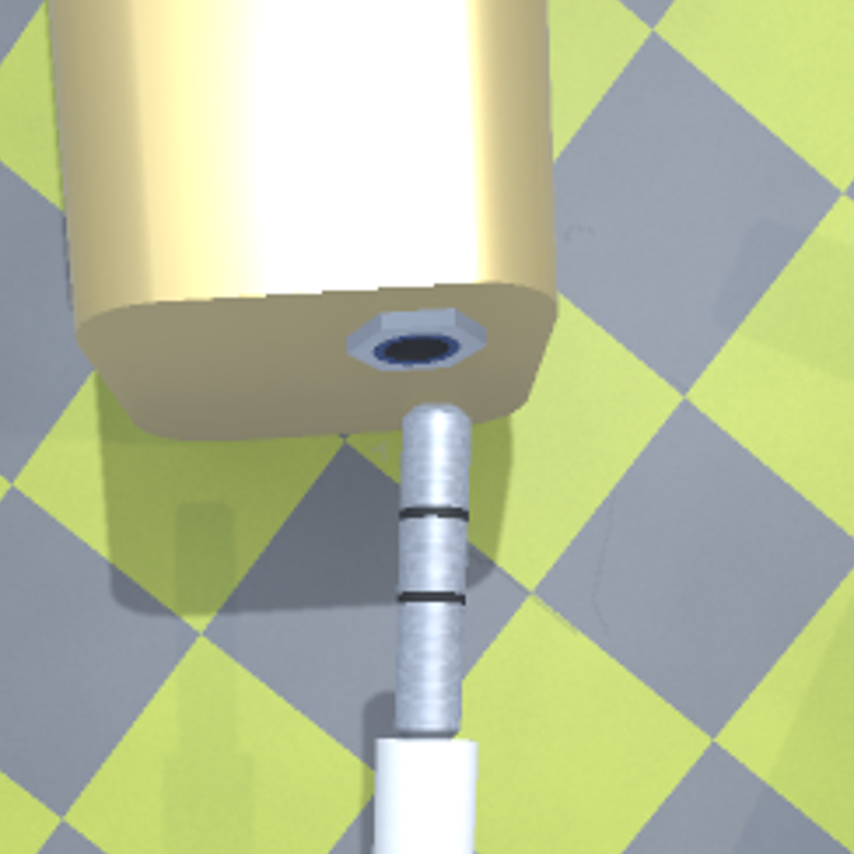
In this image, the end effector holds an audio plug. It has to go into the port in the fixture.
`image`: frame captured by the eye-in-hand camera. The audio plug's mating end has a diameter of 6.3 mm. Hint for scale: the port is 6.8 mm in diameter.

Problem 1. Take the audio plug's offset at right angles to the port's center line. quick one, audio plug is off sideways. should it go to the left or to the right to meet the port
to the left

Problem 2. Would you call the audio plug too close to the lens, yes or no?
Yes

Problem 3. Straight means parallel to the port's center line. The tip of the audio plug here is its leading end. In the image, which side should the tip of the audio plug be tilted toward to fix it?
Left

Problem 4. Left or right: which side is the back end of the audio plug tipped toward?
Left

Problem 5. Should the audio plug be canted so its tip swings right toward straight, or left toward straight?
Left
